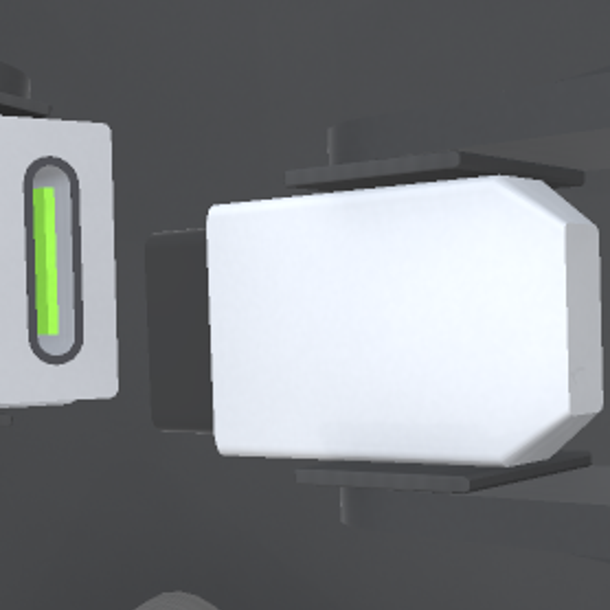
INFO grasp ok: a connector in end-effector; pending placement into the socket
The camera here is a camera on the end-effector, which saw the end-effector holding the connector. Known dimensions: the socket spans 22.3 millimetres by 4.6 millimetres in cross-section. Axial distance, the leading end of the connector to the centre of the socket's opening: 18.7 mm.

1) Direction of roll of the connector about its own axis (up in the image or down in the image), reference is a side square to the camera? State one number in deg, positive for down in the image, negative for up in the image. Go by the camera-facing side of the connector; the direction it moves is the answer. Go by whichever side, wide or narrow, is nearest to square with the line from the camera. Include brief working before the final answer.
Across its tip, its midline runs from [156, 234] to [163, 429]
Square to the camera, that would run from [156, 234] to [163, 429]
So it's rolled about 0°
Answer: 0
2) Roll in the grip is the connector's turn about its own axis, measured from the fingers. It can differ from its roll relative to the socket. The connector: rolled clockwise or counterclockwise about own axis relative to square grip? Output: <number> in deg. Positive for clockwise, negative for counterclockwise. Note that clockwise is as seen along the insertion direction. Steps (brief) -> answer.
Across its tip, its midline runs from [156, 234] to [163, 429]
Square in the fingers, that would run from [156, 234] to [163, 429]
So it's rolled about 0°
Answer: 0
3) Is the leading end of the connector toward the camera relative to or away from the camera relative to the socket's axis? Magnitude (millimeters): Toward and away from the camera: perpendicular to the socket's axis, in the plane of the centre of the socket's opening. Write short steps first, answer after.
Tip at [159, 332], socket at [54, 261]
Gap along the axis ≈ 18.7 mm
Pushed straight in, it lands at [88, 331]
Its miss has a component of 31.6 px away from the camera
Scale that way ≈ 7.94 px/mm
Offset = 31.6 / 7.94 = 4.0 mm
Answer: away, 4.0 mm
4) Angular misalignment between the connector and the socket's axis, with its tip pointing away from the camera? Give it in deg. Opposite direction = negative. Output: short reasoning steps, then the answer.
If it were straight, the connector would be seen about 27° from end-on
It's seen about 44° from end-on
Its rear end leans 44 - 27 = 17° away from the camera, so its tip points toward the camera
Answer: -17
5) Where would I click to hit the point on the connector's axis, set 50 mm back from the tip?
[563, 319]
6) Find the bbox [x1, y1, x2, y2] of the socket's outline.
[32, 166, 75, 354]
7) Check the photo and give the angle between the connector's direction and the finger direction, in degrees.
0°
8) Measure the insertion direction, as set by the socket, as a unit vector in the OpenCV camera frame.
[-0.60, -0.04, 0.80]
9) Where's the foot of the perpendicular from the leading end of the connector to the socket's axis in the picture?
[123, 255]
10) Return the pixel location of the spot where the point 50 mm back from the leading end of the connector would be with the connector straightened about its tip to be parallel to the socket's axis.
[447, 339]
